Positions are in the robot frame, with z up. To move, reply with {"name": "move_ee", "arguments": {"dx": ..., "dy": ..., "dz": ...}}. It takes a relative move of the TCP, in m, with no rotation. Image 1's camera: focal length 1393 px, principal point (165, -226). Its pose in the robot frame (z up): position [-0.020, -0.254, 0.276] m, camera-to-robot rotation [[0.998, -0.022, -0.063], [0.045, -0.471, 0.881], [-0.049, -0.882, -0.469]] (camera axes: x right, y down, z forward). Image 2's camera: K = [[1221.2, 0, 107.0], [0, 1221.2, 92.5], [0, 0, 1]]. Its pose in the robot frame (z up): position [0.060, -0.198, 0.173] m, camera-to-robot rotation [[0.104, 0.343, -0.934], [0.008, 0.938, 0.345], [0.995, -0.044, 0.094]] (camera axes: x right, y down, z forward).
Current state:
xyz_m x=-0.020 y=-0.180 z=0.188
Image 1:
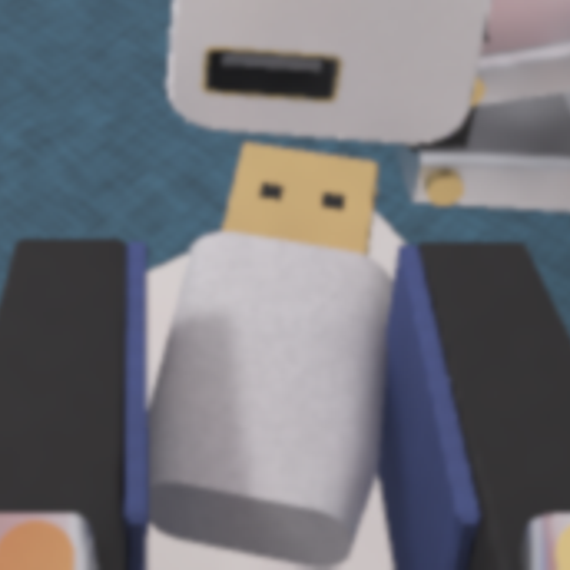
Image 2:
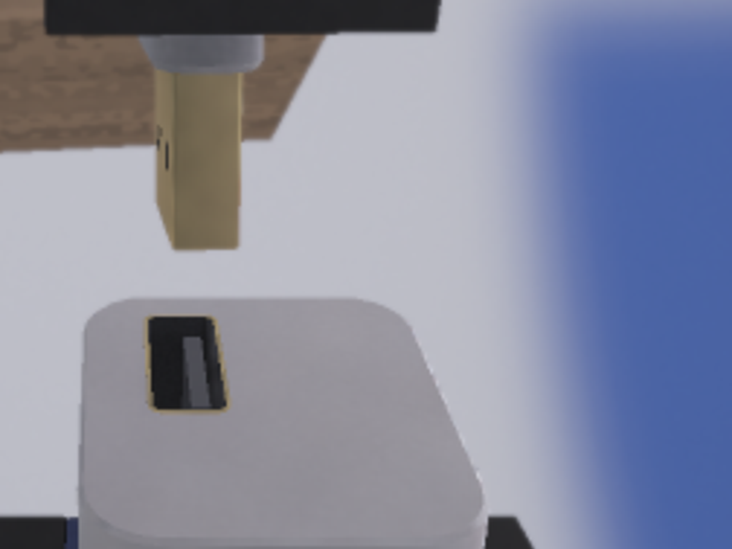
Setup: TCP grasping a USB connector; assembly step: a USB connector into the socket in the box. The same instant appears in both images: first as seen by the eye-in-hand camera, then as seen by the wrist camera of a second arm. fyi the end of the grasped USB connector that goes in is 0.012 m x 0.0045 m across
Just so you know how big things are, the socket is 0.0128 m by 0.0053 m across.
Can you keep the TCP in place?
{"name": "move_ee", "arguments": {"dx": 0.000, "dy": 0.000, "dz": 0.000}}
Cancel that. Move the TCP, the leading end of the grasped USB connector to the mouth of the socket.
{"name": "move_ee", "arguments": {"dx": -0.003, "dy": 0.013, "dz": 0.000}}
